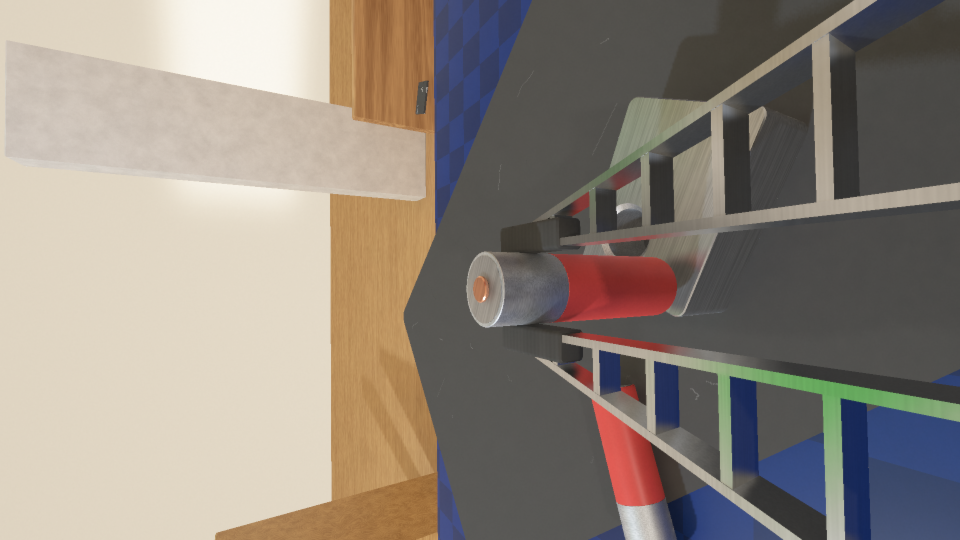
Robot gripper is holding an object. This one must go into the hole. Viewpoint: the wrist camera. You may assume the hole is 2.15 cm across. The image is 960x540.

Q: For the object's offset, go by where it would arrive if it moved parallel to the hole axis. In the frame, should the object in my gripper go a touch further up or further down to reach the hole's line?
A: up
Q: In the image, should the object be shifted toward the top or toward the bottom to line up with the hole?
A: Toward the top
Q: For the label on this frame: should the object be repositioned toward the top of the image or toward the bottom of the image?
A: Top
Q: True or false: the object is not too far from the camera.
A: True
